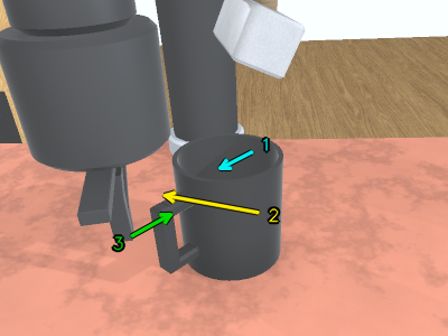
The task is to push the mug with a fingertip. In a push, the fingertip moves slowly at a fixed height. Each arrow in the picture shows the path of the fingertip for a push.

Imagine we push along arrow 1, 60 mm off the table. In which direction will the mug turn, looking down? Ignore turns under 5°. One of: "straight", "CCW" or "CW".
CCW
